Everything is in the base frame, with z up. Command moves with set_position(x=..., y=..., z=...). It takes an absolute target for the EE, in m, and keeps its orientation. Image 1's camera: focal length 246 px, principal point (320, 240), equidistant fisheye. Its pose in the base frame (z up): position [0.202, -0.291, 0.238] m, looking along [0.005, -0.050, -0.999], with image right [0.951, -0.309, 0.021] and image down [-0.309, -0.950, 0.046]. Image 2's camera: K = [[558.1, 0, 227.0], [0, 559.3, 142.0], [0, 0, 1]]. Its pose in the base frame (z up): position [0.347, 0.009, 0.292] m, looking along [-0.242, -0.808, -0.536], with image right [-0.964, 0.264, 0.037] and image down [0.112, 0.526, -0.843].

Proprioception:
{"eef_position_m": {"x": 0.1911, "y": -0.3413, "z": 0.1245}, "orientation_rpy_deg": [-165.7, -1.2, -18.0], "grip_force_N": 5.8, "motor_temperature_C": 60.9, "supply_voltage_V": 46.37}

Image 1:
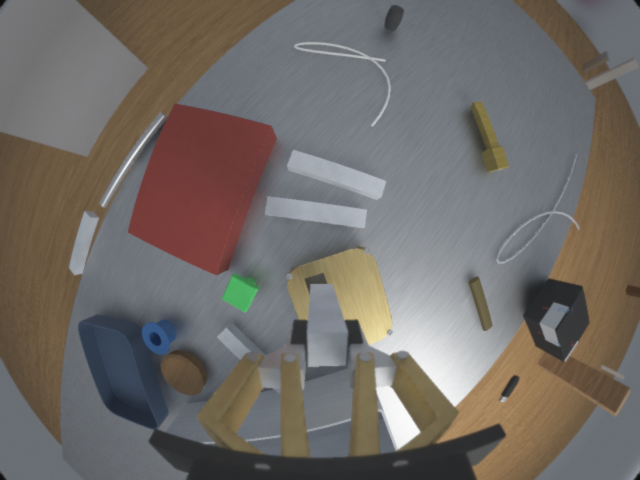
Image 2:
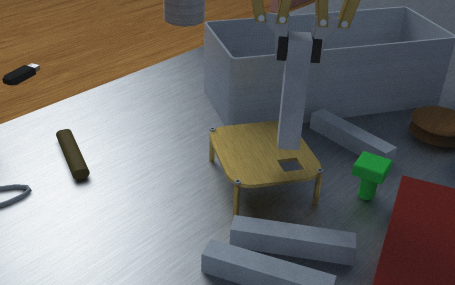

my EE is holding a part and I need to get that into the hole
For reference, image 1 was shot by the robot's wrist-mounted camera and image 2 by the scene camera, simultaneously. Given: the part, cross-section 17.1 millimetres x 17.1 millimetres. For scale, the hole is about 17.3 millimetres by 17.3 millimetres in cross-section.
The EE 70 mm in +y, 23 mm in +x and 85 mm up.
set_position(x=0.2141, y=-0.2713, z=0.2095)
